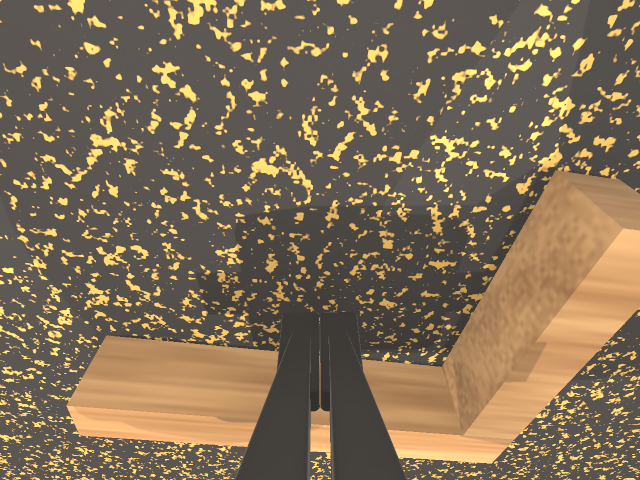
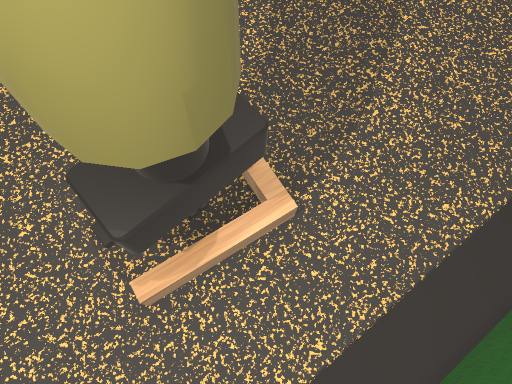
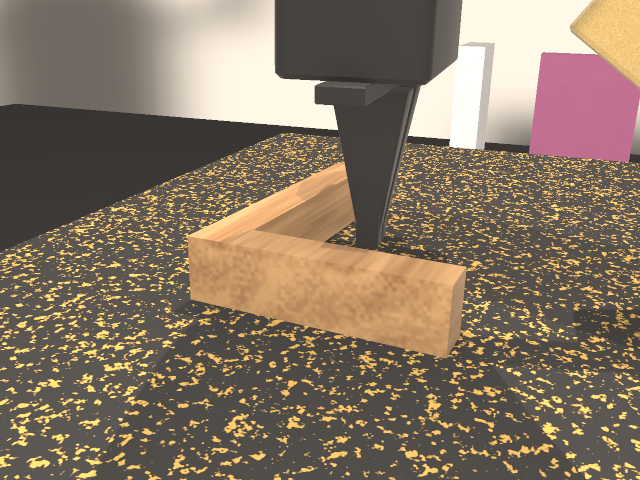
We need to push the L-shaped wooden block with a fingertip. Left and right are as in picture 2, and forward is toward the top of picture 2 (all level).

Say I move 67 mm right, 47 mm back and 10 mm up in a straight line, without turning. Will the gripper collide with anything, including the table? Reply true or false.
true
